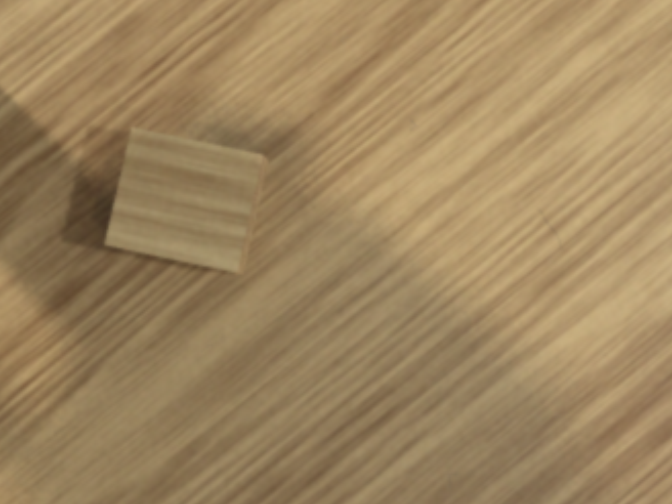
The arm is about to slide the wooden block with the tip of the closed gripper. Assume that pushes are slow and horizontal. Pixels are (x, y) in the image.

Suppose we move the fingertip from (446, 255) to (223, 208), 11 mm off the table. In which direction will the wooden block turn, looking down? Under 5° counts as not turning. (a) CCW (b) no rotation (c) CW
b

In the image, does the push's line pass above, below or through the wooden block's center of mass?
Through it

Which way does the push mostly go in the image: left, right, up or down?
left
